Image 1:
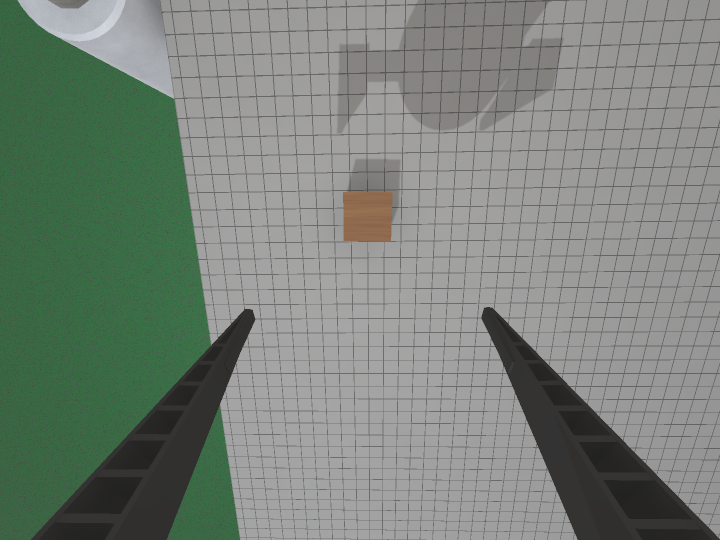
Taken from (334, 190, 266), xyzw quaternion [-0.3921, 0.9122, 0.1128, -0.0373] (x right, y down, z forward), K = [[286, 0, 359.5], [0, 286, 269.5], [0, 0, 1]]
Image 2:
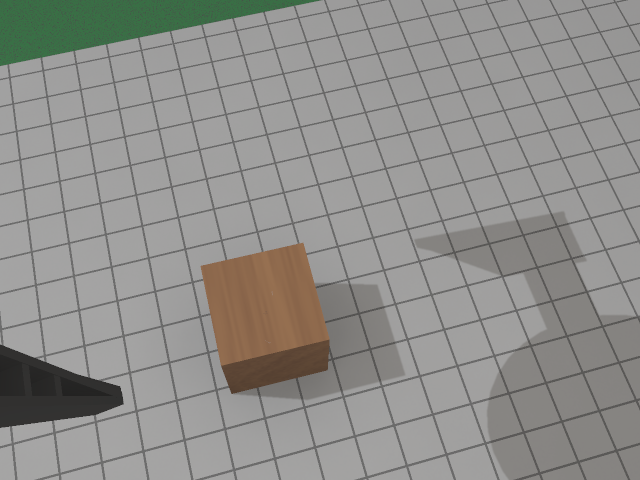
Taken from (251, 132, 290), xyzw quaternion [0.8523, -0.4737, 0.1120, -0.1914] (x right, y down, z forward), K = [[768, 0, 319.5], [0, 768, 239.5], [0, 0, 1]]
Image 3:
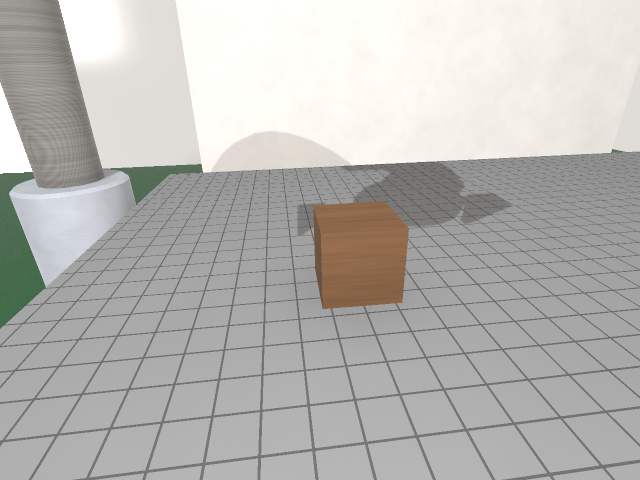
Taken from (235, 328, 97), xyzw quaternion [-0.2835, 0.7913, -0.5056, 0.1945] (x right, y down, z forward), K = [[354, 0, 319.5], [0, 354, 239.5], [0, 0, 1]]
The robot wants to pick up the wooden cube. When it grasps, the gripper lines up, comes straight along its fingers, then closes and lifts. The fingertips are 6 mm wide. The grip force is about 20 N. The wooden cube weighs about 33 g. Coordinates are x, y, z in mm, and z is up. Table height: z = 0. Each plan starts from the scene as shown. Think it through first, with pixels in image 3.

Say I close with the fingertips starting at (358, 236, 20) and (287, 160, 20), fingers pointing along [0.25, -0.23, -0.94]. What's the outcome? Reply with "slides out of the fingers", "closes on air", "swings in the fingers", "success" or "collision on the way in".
Open fingertips: (251, 259) and (459, 243)
Their height above the table: 20 mm
Way in: clear.
The fingers overlap it by 20 mm from their tips.
Width at the pads: 37 mm
Once gripped, the pads press on it head-on.
Weight: about 33 g
Center of mass: (355, 251)
The pads can hold that.
Answer: success

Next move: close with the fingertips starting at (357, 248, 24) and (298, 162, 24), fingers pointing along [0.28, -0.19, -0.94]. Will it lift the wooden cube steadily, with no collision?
Open fingertips: (231, 260) and (438, 232)
Their height above the table: 24 mm
Way in: clear.
The fingers overlap it by 16 mm from their tips.
Width at the pads: 40 mm
Once gripped, the pads press on it about 10° from head-on.
Weight: about 33 g
Center of mass: (355, 251)
The pads can hold that.
Answer: Yes.

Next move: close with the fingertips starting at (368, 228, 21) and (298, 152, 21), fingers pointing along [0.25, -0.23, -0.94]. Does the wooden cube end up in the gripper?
Open fingertips: (249, 245) and (445, 231)
Their height above the table: 21 mm
Way in: clear.
The fingers overlap it by 19 mm from their tips.
Width at the pads: 37 mm
Once gripped, the pads press on it head-on.
Weight: about 33 g
Center of mass: (355, 251)
The pads can hold that.
Answer: Yes.
